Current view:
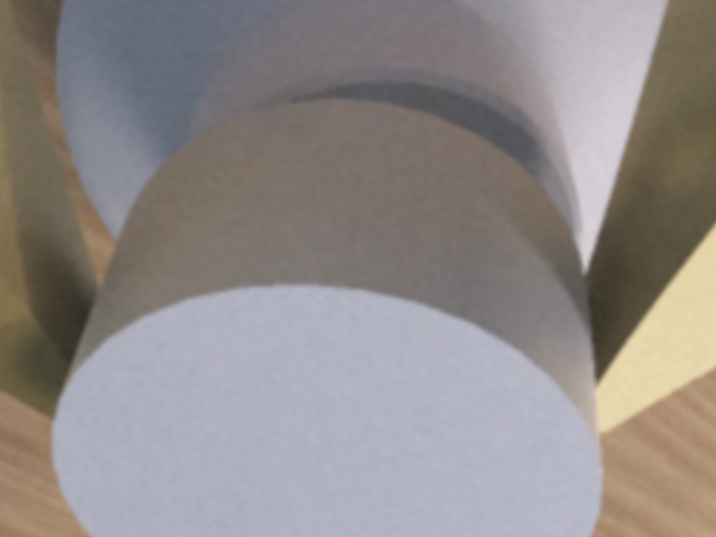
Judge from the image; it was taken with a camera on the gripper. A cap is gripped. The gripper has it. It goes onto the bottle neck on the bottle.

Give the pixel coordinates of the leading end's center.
(347, 317)

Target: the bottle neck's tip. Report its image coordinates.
(377, 266)

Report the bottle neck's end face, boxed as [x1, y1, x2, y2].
[184, 81, 573, 403]

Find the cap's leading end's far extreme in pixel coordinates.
(354, 469)

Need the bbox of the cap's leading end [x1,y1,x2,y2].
[116, 97, 585, 469]

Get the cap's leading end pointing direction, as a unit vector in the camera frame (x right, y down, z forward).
[0.10, -0.80, 0.60]

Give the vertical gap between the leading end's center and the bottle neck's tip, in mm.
9.5 mm

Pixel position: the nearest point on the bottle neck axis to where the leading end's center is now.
(379, 317)

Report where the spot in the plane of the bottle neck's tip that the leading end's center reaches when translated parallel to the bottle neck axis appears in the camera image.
(346, 267)

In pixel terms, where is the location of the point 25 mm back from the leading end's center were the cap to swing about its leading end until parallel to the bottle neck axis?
(349, 476)

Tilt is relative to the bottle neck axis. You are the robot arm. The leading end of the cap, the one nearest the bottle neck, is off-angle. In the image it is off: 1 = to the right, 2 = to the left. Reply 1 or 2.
1

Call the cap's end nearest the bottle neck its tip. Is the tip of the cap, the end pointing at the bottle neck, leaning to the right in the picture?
Yes
